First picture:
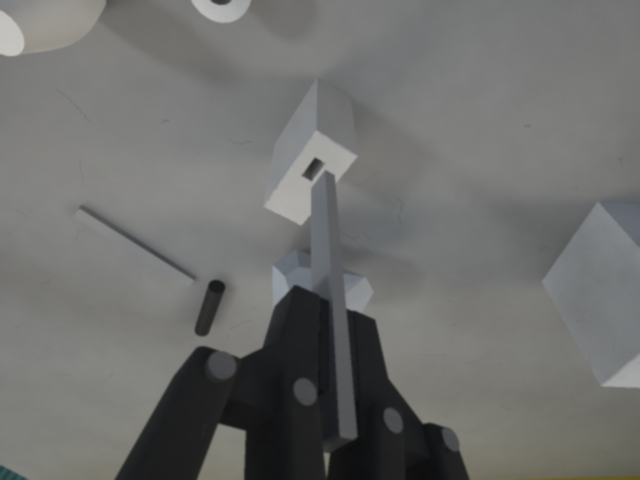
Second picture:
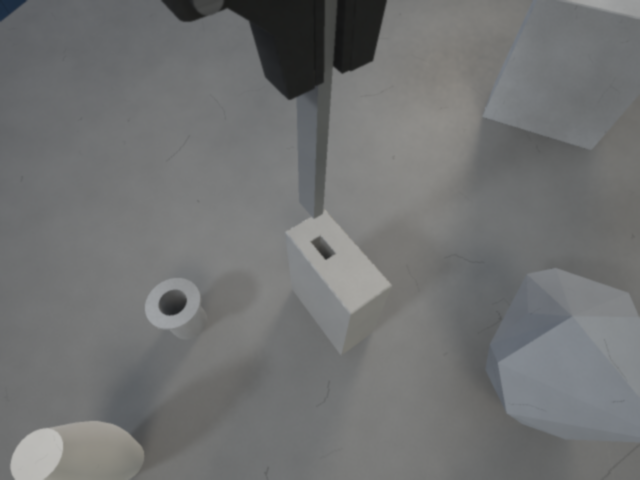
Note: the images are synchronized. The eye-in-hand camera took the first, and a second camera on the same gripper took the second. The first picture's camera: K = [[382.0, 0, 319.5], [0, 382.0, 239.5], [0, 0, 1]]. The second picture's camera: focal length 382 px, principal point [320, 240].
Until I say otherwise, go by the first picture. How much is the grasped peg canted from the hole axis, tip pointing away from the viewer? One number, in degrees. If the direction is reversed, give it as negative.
-0.7
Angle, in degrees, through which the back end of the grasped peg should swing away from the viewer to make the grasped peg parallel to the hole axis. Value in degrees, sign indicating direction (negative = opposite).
-0.7
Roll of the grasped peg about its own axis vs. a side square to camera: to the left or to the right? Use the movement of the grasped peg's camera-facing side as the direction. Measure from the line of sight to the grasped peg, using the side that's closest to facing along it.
right
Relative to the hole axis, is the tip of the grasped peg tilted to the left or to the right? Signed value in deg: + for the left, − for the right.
1.3
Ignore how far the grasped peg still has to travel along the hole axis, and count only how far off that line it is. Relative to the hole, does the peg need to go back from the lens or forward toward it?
Back from the lens, 6 mm.
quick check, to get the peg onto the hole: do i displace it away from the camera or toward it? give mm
away from the camera, 6 mm
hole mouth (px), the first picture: [313, 169]
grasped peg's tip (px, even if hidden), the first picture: [322, 180]
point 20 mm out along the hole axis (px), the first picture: [312, 201]
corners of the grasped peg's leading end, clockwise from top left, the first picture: [325, 170], [332, 174], [319, 190], [312, 187]
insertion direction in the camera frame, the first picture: [0.00, -0.67, 0.74]
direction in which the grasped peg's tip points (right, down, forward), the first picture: [-0.02, -0.68, 0.73]
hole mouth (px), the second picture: [323, 247]
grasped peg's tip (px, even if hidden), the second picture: [310, 208]
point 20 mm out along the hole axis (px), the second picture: [324, 216]
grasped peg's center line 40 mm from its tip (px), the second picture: [312, 113]
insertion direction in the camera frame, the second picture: [-0.01, 0.52, 0.86]
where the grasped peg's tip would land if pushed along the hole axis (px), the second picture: [311, 234]
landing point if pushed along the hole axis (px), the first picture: [322, 155]
